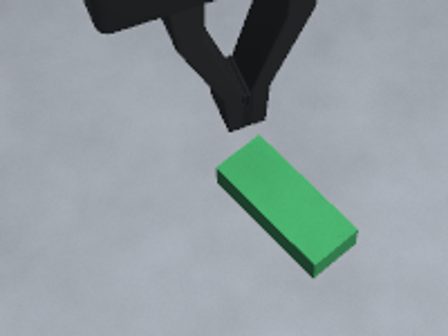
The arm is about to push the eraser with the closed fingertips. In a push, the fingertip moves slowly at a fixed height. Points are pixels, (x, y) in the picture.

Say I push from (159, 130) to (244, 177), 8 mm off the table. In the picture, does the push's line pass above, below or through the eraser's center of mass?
Through it

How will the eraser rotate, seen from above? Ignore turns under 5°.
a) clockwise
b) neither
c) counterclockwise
b
